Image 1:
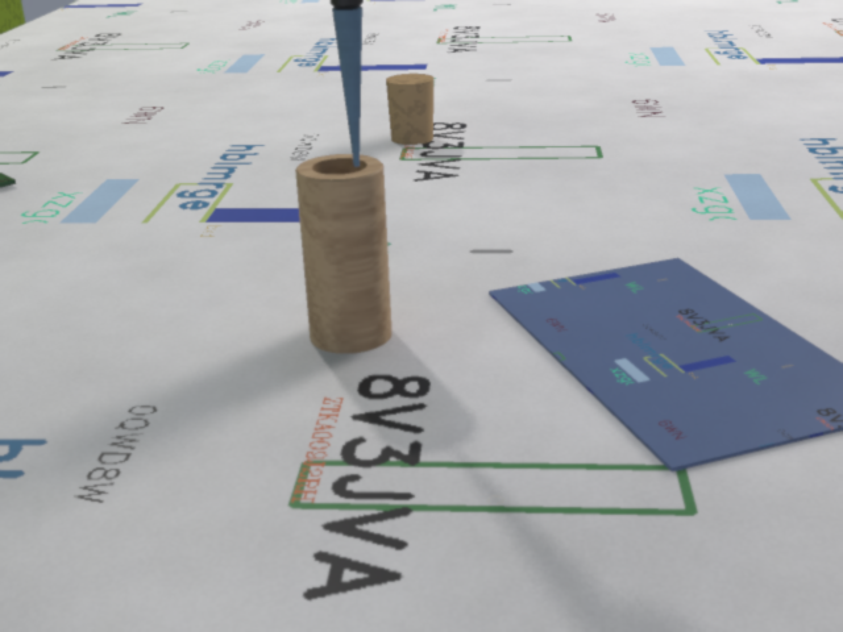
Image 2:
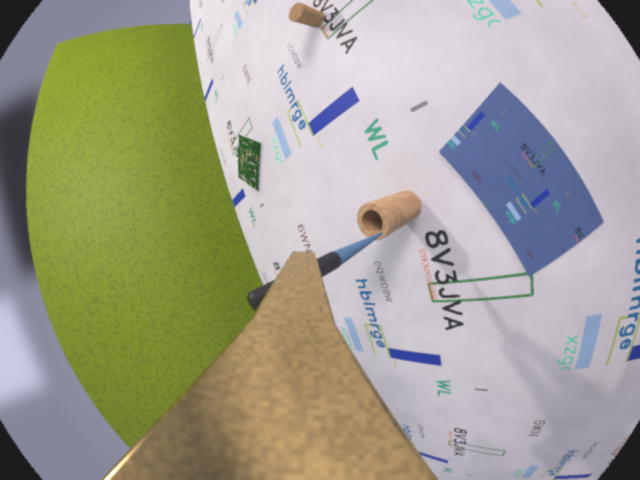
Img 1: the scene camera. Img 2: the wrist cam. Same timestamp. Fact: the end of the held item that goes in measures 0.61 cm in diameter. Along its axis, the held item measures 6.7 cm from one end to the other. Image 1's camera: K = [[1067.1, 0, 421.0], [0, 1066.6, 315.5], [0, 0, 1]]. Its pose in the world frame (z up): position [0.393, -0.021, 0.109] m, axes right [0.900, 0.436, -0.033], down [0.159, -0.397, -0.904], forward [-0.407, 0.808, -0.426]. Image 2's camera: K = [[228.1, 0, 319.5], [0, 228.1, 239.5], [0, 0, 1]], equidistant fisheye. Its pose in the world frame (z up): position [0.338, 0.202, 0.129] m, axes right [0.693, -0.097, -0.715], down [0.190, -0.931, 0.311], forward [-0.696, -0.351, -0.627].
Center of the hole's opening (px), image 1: (339, 166)
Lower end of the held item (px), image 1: (356, 165)
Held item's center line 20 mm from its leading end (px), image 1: (350, 70)
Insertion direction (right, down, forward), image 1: [0.03, 0.90, 0.43]
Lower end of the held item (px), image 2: (381, 233)
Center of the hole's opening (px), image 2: (372, 221)
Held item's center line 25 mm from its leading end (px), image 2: (348, 252)
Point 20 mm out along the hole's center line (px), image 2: (345, 234)
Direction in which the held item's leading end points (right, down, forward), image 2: [0.71, -0.31, 0.63]
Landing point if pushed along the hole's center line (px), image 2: (383, 232)
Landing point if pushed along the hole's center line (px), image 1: (357, 174)
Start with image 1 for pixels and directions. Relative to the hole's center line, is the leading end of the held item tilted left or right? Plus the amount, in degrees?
0 degrees
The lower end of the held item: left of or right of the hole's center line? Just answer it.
Right
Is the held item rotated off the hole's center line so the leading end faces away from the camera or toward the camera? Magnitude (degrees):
0 degrees
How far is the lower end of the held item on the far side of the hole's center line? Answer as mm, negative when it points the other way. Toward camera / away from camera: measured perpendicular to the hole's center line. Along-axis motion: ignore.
-6.8
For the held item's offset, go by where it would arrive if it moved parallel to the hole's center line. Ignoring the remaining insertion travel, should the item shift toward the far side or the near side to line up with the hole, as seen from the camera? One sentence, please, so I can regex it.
It should shift toward the far side.
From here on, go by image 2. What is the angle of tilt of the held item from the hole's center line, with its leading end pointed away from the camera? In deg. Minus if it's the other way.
0
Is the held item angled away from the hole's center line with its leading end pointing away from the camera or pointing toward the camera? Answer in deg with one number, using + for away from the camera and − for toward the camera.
0
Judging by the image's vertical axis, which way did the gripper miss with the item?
Down
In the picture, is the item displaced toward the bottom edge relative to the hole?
Yes
